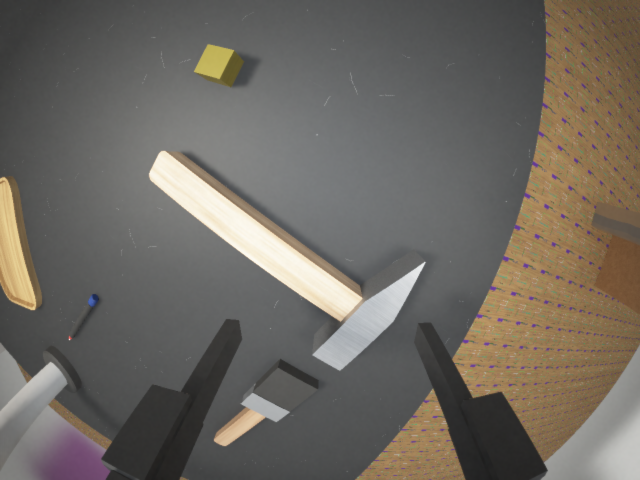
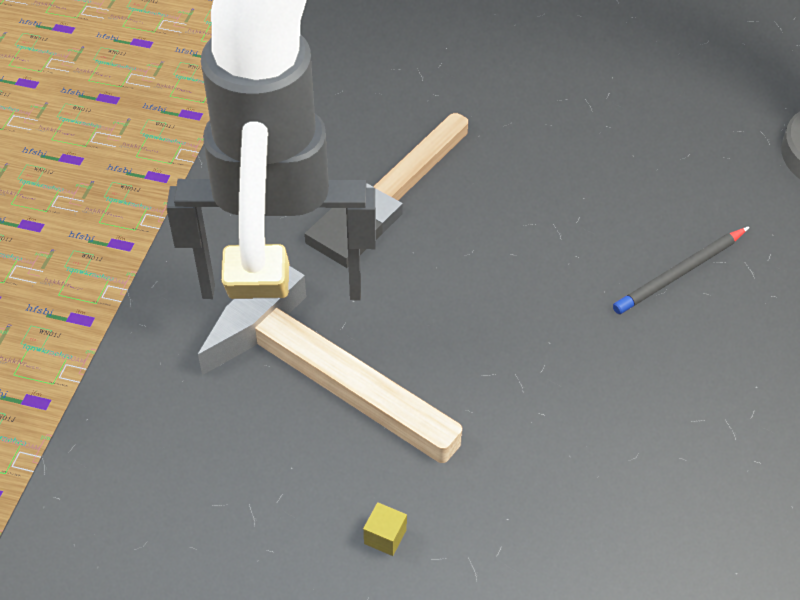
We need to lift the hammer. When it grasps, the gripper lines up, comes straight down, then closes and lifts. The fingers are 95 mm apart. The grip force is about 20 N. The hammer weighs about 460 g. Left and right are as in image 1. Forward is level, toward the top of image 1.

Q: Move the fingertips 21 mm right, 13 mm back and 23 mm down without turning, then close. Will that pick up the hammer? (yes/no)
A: no
